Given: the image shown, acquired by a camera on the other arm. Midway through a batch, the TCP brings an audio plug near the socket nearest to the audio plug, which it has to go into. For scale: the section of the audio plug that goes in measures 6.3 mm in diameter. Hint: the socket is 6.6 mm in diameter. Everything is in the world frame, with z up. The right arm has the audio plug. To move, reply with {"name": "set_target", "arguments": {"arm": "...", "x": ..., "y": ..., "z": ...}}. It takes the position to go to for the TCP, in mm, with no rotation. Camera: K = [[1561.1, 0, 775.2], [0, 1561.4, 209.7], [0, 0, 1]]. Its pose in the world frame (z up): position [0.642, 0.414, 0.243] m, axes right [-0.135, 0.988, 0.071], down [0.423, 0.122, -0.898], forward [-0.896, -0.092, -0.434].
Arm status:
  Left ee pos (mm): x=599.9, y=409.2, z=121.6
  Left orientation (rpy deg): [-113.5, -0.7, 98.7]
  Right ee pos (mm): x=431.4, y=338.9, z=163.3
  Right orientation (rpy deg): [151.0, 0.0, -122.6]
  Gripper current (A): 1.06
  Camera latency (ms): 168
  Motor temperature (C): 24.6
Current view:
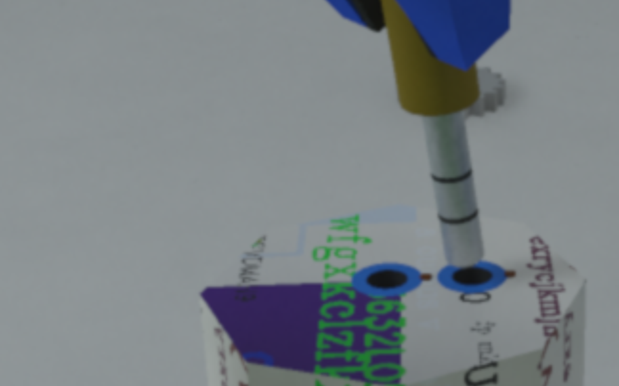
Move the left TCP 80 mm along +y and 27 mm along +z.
{"name": "set_target", "arguments": {"arm": "left", "x": 599.9, "y": 489.2, "z": 148.6}}
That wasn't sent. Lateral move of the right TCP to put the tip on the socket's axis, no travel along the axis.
{"name": "set_target", "arguments": {"arm": "right", "x": 430.2, "y": 339.6, "z": 163.3}}
